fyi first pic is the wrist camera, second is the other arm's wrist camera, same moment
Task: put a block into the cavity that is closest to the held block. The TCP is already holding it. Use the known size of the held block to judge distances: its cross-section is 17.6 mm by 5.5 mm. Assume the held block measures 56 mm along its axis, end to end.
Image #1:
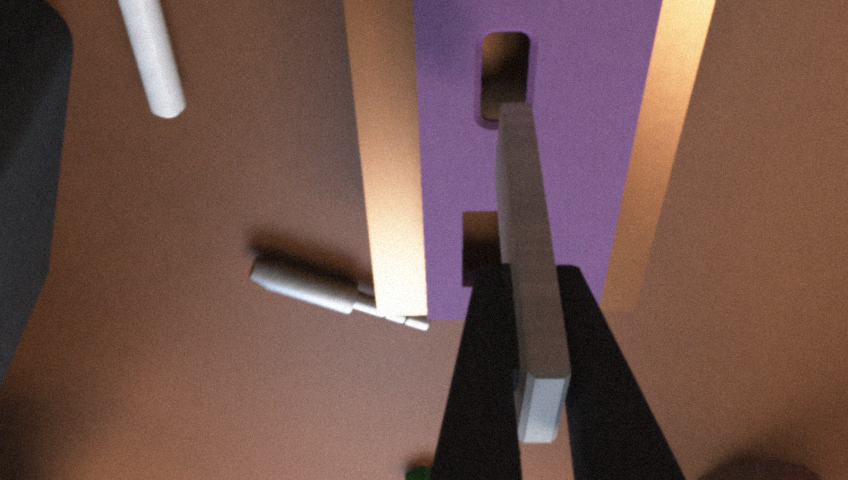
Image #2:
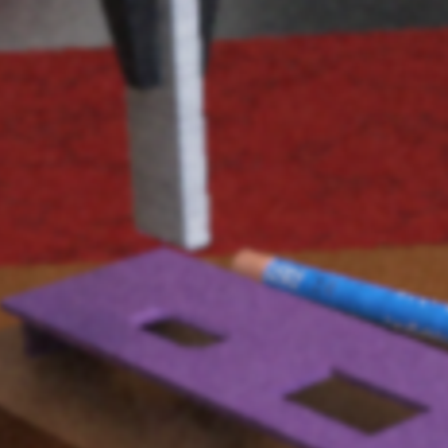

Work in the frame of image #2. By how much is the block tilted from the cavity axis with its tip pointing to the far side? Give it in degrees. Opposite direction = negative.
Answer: 0.0
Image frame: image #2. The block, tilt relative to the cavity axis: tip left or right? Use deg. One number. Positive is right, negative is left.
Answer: 0.0
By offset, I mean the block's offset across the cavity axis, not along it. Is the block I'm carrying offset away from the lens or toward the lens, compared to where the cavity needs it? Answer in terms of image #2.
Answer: It's offset away from the lens.
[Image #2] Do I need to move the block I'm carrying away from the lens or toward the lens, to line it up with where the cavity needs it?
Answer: I need to move it toward the lens.
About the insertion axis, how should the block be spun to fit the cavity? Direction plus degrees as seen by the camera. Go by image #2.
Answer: CCW 1.6°
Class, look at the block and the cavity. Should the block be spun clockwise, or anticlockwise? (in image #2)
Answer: anticlockwise
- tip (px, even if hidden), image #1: (512, 139)
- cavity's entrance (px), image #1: (504, 81)
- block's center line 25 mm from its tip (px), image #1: (523, 241)
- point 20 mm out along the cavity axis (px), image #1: (512, 148)
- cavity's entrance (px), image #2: (179, 327)
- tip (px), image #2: (171, 239)
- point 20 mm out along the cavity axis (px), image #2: (173, 232)
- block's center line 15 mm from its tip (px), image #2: (166, 164)
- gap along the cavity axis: 18.3 mm
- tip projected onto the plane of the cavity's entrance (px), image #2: (176, 326)
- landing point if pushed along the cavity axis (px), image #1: (505, 78)
